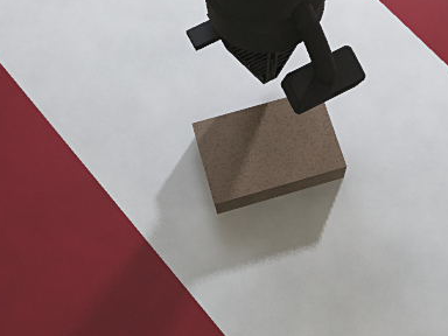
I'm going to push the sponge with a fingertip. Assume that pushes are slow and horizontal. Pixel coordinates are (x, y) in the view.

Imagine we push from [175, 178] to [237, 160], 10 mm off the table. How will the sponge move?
It slides along with almost no turn.
